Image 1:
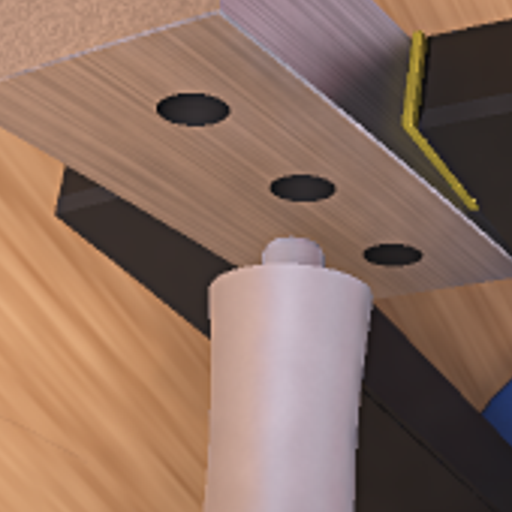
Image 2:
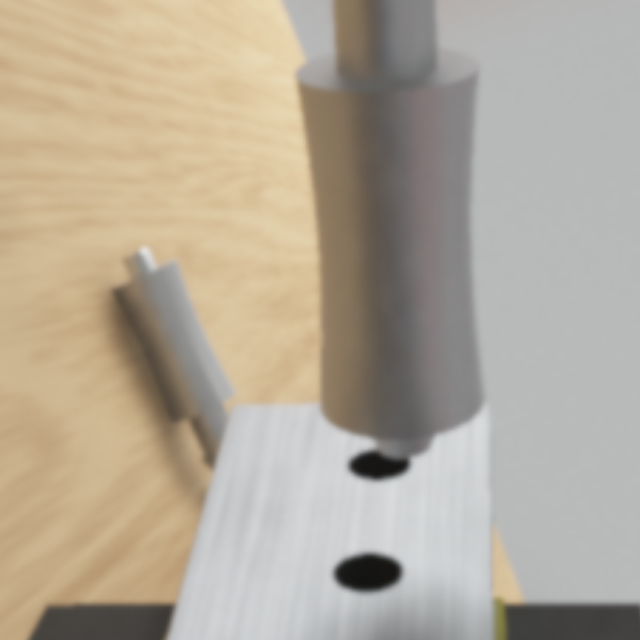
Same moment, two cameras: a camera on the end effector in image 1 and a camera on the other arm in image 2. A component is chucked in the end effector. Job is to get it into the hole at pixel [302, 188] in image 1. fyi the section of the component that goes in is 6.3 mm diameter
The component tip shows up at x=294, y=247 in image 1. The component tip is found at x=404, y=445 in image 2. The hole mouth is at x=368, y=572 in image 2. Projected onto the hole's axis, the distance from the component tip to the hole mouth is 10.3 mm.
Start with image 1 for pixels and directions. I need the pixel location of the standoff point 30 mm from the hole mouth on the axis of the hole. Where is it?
x=292, y=455

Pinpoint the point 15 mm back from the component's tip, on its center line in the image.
x=285, y=387

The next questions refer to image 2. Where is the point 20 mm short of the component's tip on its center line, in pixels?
x=395, y=258

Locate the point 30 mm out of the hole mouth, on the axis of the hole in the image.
x=355, y=293

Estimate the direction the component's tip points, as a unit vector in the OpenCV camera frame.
[0.02, 0.80, 0.60]

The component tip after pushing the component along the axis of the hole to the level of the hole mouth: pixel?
x=407, y=532

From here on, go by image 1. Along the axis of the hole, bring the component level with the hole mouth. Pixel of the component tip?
x=297, y=156

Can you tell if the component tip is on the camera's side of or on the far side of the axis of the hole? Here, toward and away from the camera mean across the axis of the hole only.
Camera's side

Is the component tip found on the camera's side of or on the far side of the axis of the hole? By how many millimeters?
8.1 mm to the camera's side

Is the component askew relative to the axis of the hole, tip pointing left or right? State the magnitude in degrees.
1° right

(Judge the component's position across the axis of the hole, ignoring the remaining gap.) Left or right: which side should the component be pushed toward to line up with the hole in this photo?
right

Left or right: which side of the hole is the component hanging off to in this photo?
left

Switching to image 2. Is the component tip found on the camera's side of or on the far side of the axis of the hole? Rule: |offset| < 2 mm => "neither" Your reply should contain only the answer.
Far side
